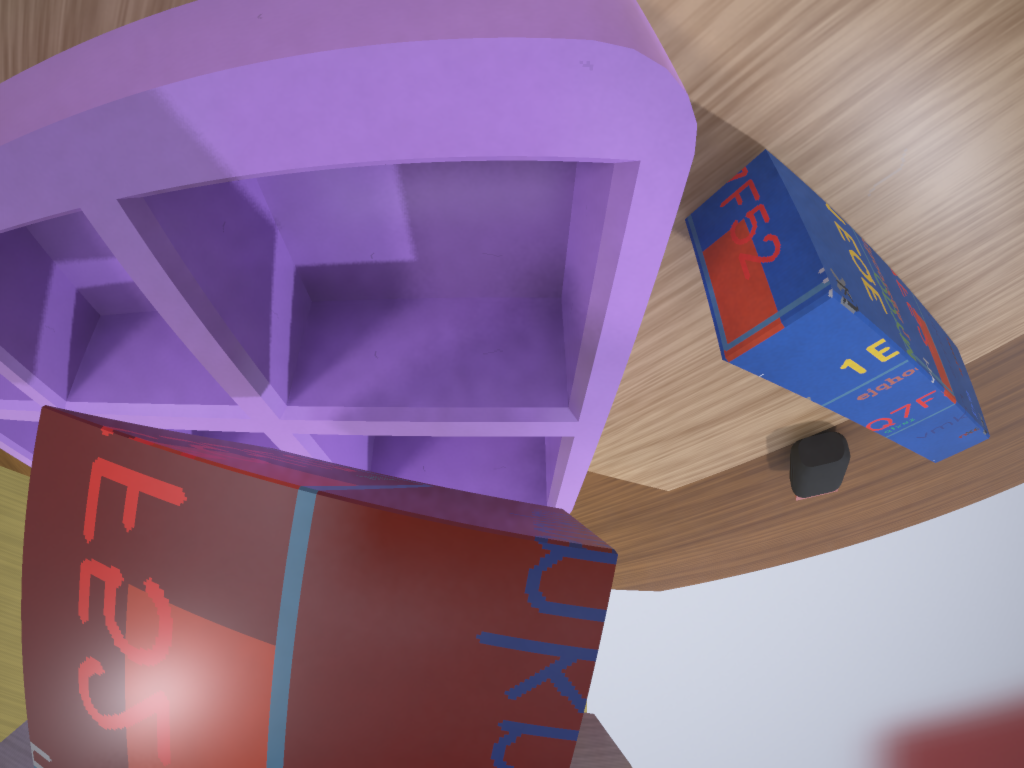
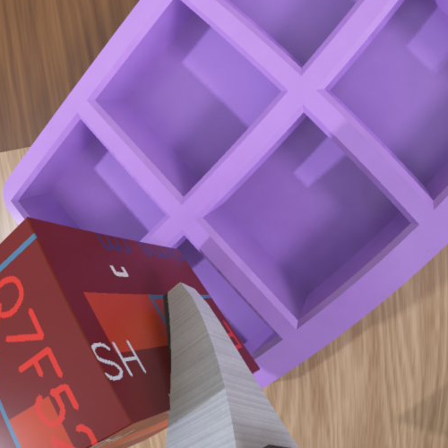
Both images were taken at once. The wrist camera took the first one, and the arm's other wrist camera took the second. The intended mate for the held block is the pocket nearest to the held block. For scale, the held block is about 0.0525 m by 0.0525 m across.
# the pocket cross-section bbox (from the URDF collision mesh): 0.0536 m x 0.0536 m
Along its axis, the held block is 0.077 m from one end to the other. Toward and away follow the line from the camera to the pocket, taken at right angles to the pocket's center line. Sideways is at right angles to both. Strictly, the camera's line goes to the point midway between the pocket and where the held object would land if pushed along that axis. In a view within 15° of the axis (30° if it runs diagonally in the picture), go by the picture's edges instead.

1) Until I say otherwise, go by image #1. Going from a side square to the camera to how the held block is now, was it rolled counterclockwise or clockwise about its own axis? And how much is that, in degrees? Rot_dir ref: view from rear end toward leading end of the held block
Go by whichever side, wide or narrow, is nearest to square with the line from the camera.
Counterclockwise, 18°
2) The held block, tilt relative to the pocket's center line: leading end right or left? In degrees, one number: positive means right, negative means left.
5
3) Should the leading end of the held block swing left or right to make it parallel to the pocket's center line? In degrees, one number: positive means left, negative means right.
5
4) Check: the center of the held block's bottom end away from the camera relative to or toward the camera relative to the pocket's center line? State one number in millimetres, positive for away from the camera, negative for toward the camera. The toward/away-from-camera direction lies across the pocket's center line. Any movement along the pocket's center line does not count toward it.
0.0
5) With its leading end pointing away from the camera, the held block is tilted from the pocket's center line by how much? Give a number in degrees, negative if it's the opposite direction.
-21
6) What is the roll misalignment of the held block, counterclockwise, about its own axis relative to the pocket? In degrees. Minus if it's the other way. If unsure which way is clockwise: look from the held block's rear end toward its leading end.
0
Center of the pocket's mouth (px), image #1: (391, 332)
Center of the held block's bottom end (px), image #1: (360, 478)
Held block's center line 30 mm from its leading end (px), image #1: (325, 703)
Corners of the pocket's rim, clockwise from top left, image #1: (135, 208), (617, 175), (568, 417), (285, 415)
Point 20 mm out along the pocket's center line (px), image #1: (373, 469)
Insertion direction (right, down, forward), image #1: [0.00, -0.87, 0.49]
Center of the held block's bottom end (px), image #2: (162, 348)
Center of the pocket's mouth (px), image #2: (182, 325)
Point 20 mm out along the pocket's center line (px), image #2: (160, 347)
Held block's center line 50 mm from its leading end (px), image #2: (72, 361)
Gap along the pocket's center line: 21.3 mm
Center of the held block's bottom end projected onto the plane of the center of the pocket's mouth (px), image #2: (185, 324)
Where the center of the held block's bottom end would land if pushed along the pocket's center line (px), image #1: (380, 330)
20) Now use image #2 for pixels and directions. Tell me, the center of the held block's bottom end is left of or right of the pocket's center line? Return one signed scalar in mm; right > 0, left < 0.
0.7
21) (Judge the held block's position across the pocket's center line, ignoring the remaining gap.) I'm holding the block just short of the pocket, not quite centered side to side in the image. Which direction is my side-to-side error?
Rightward.
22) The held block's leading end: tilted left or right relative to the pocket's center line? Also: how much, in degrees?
Right, 17°
